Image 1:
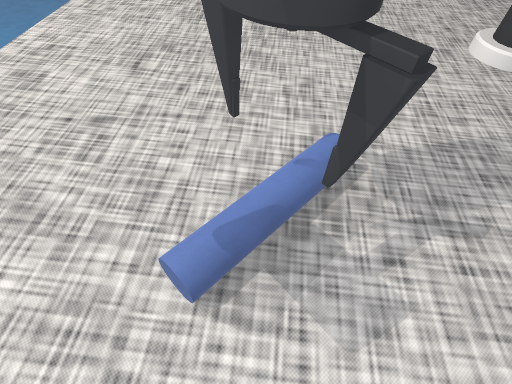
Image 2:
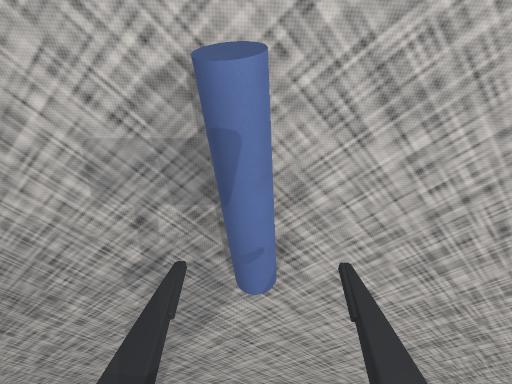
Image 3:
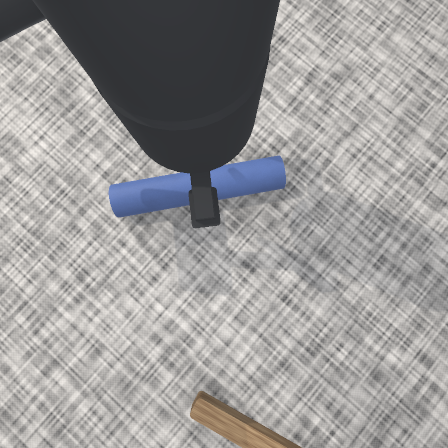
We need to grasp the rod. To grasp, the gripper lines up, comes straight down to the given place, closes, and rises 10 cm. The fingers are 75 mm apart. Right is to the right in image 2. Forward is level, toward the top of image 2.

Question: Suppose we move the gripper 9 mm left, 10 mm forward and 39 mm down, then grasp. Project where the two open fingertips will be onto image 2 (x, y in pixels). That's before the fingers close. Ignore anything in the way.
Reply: [183, 197] and [312, 197]

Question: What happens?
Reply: It's held firmly, and lifts cleanly.

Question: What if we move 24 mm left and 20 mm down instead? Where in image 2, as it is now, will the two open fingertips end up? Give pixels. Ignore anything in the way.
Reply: [151, 233] and [287, 234]

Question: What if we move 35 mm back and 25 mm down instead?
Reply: [203, 264] and [320, 265]

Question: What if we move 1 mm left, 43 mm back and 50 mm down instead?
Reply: [209, 242] and [312, 243]

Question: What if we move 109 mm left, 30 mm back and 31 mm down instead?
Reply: [38, 250] and [151, 251]

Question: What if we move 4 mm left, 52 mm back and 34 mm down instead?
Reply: [202, 267] and [308, 268]

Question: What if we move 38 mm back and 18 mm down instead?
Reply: [201, 276] and [321, 278]

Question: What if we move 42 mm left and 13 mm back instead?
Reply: [110, 277] and [253, 279]
